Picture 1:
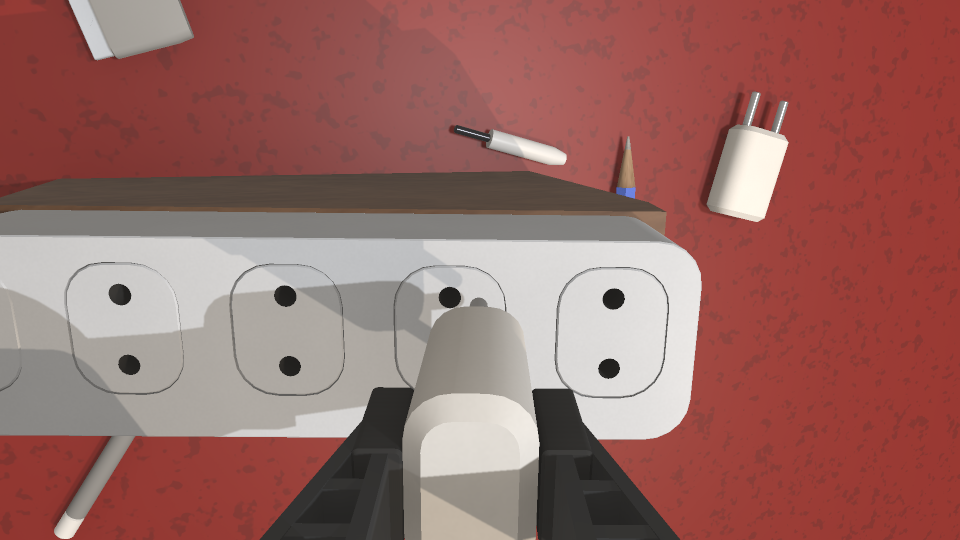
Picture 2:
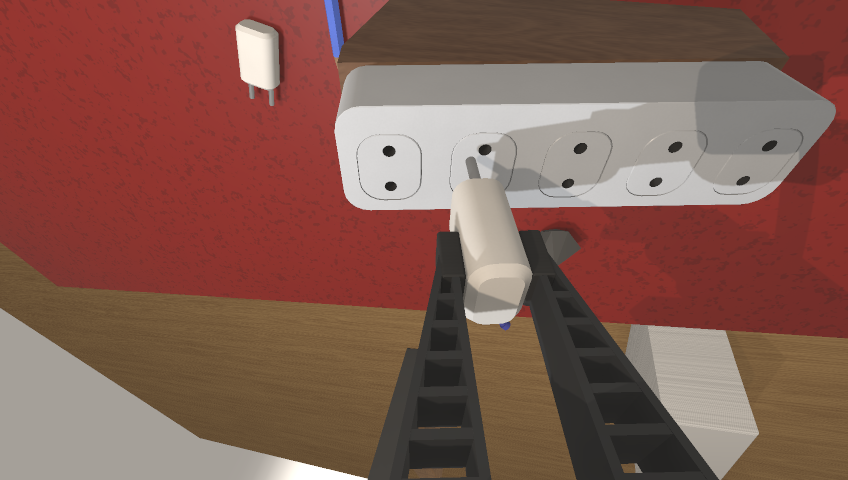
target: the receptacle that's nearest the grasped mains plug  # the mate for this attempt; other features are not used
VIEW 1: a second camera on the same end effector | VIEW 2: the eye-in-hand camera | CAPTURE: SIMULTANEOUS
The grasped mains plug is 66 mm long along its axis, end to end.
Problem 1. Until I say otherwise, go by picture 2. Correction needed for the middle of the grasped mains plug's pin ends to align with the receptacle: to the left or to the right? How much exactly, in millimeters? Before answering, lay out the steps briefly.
Leading end at [468, 178], receptacle at [482, 168]
Gap along the axis ≈ 7.2 mm
Pushed straight in, it lands at [466, 168]
Its miss has a component of 15.9 px to the left
Scale that way ≈ 2.26 px/mm
Offset = 15.9 / 2.26 = 7.0 mm
=> right, 7.0 mm

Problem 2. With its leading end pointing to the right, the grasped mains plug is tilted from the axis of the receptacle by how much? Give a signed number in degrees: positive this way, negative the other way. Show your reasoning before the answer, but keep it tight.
Leading end at [468, 178]
50 mm back along its center line: [488, 265]
If it were straight, that would be at [485, 265]
The difference has a component of 3.2 px to the right
At about 2.9 px/mm, that's 3.2 / 2.9 = 1.1 mm
Its rear end leans asin(1.1 / 50) = 1° that way, so its leading end points to the left
=> -1

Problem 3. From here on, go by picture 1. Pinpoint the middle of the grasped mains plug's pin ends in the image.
[478, 342]

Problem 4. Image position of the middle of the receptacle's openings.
[449, 333]

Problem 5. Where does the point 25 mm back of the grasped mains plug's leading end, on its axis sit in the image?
[476, 384]

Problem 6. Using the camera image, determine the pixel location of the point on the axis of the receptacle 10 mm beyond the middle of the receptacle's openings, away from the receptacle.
[448, 347]

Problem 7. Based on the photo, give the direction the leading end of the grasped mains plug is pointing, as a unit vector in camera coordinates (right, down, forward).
[0.02, -0.24, 0.97]

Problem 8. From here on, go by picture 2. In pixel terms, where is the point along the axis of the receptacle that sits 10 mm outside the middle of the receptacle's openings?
[485, 181]

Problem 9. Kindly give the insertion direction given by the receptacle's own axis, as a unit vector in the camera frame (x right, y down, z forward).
[-0.02, -0.72, 0.69]

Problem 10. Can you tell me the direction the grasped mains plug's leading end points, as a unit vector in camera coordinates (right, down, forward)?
[-0.04, -0.72, 0.69]

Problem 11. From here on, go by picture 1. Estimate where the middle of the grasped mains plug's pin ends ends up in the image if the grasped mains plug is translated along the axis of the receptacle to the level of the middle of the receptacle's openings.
[478, 332]
